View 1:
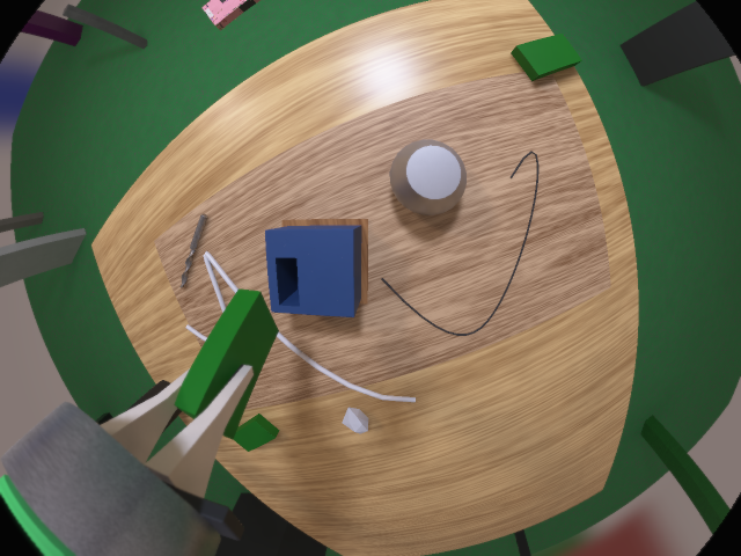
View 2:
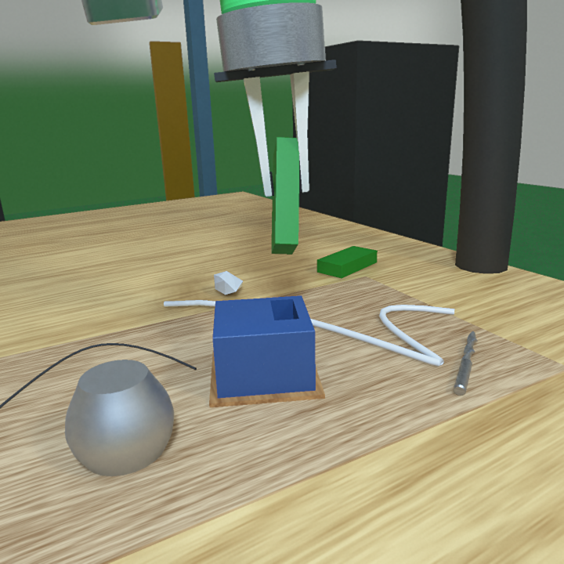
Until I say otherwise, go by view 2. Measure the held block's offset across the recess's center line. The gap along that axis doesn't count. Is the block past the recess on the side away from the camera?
Yes
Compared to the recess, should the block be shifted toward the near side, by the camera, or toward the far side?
Toward the near side, 7 mm.
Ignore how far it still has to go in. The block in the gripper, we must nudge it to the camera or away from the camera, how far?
To the camera, 7 mm.
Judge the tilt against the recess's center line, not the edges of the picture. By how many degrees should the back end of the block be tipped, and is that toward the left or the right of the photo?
2°, toward the left.
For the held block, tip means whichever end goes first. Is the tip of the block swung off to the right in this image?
No.
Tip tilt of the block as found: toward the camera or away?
As found, the tip is tilted 28° toward the camera.
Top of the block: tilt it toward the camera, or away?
Toward
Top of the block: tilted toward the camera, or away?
Away
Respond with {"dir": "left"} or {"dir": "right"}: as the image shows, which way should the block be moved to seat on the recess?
{"dir": "left"}
